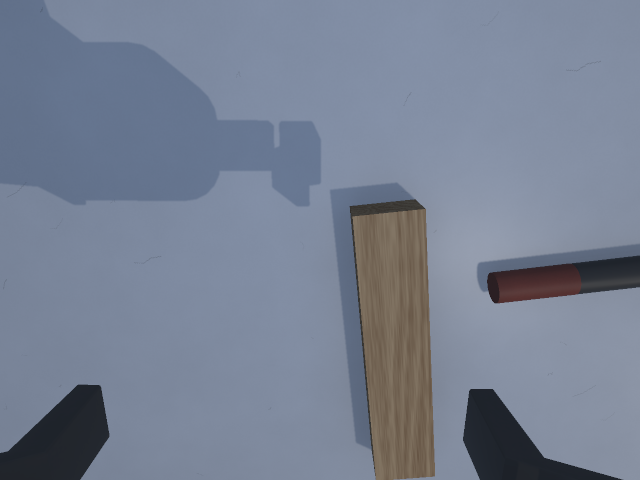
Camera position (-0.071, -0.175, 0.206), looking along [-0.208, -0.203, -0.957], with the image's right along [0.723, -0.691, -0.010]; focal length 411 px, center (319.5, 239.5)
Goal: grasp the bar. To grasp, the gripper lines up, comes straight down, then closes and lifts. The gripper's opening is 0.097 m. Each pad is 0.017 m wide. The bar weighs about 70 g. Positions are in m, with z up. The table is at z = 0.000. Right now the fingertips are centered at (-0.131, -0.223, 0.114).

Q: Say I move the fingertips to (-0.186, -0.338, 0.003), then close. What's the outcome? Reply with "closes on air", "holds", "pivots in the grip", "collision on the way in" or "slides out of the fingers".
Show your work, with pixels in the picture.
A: Open fingertips: (292, 452) and (451, 454)
Their height above the table: 0.003 m
Way in: clear.
The fingers overlap it by 0.019 m from their tips.
Width at the pads: 0.033 m
Once gripped, the pads press on it head-on.
Weight: about 70 g
Center of mass: (394, 347), 0.075 m horizontally from the middle of where it's gripped
The pads can hold that.
Answer: holds
